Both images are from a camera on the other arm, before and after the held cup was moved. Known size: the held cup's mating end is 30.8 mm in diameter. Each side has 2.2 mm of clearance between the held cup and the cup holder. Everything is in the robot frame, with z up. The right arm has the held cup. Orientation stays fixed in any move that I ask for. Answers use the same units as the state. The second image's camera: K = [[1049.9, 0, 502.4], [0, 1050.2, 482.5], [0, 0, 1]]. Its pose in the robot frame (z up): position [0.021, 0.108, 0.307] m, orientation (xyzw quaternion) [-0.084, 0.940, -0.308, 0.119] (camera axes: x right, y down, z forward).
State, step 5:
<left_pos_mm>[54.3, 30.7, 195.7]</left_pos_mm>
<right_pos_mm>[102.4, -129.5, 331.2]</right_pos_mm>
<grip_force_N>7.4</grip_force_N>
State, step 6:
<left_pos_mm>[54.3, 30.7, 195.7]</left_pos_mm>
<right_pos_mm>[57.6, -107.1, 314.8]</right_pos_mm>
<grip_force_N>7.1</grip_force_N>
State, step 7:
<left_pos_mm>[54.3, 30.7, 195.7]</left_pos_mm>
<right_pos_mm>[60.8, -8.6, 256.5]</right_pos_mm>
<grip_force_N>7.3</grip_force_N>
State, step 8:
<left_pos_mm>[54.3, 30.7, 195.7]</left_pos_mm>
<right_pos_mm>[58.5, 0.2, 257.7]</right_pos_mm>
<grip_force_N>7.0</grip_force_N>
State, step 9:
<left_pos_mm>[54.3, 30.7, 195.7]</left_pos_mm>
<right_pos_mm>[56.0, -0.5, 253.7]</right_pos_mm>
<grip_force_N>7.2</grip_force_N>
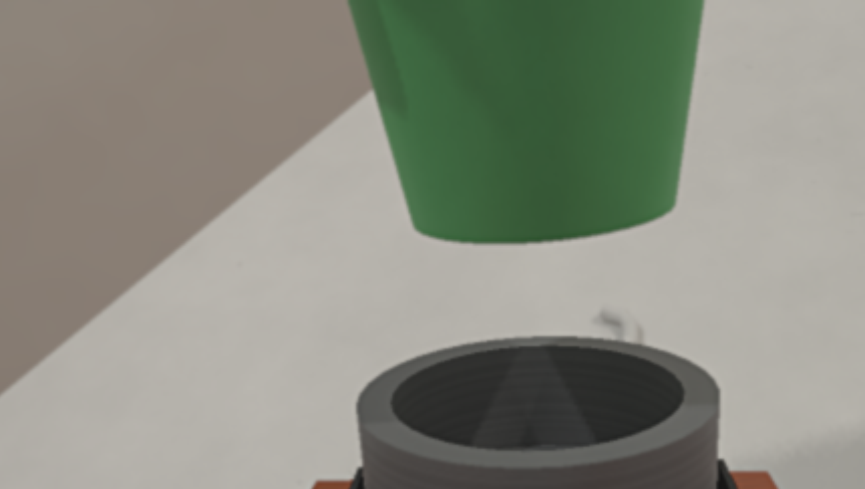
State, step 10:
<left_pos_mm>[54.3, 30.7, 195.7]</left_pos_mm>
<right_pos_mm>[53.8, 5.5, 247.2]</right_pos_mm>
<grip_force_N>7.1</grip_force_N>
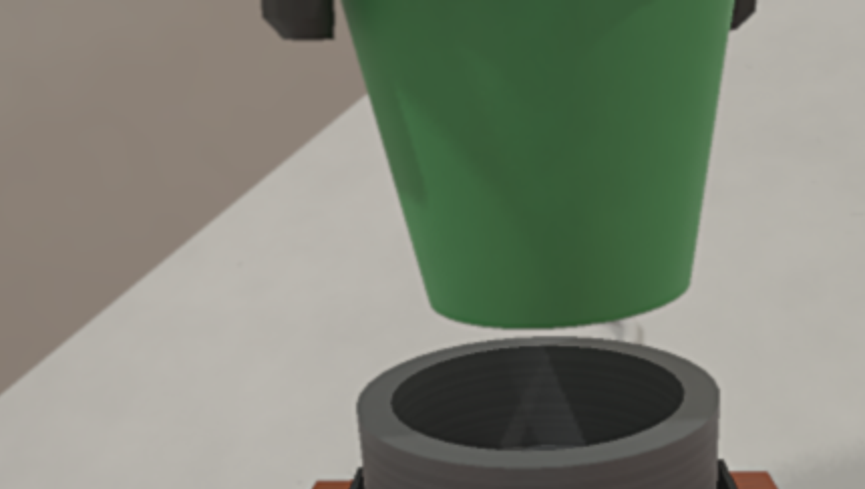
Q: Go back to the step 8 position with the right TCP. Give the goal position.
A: [58.5, 0.2, 257.7]
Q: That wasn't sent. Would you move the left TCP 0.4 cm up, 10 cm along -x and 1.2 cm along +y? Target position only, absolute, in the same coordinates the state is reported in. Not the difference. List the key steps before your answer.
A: Now at [54.3, 30.7, 195.7]
Move by [-100.0, 12.0, 4.0]
x: 54.3 - 100.0 = -45.7
y: 30.7 + 12.0 = 42.7
z: 195.7 + 4.0 = 199.7
Answer: [-45.7, 42.7, 199.7]
